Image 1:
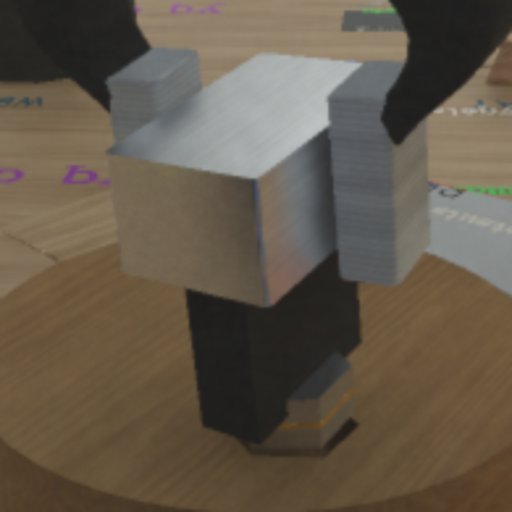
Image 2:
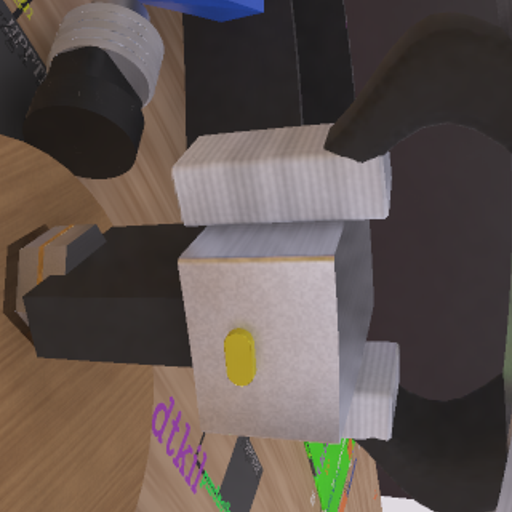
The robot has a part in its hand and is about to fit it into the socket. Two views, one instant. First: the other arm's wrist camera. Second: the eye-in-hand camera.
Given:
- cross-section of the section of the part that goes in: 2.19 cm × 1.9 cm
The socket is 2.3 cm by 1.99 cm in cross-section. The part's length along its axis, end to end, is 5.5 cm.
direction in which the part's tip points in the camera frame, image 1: [0.15, 0.90, 0.41]
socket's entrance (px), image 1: (288, 422)
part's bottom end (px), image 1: (288, 416)
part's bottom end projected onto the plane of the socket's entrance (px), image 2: (41, 286)
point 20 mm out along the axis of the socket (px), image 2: (136, 285)
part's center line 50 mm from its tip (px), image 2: (327, 285)
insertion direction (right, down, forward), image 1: [0.07, 0.92, 0.38]
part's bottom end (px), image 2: (46, 286)
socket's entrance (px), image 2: (41, 285)
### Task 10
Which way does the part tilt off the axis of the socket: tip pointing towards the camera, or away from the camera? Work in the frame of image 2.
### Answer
towards
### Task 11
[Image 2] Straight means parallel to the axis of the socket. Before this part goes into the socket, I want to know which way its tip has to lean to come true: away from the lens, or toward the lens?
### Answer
Away from the lens
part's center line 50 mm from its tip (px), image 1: (261, 138)
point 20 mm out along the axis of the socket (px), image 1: (288, 315)
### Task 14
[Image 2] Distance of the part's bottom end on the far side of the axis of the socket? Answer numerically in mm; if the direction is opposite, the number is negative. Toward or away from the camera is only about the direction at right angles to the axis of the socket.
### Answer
0.1
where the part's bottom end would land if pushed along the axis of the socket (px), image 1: (288, 422)
